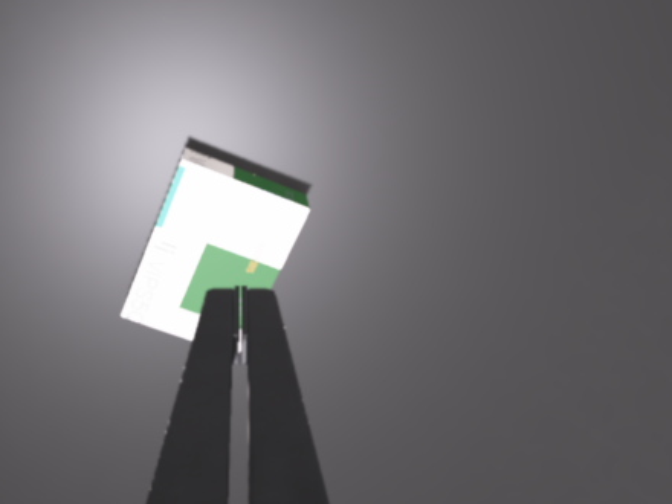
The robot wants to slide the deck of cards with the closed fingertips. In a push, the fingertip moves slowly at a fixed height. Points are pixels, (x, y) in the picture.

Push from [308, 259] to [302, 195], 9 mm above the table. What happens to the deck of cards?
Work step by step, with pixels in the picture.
In the picture, it goes mostly up.
The center of mass is at [212, 256].
The push's line passes right of the center of mass.
Pushing up, right of the center of mass, turns it counterclockwise.
Answer: It slides, and turns counterclockwise by about 10° (seen from above).
